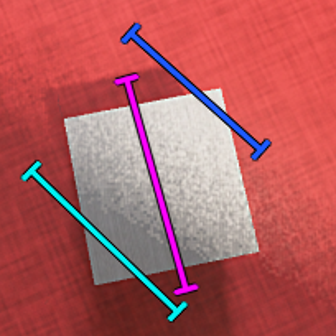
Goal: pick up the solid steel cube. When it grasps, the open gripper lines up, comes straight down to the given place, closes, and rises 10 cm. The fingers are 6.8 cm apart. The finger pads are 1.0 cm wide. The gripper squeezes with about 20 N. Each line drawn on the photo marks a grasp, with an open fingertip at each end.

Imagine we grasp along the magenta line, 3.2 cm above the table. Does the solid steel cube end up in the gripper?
Yes.
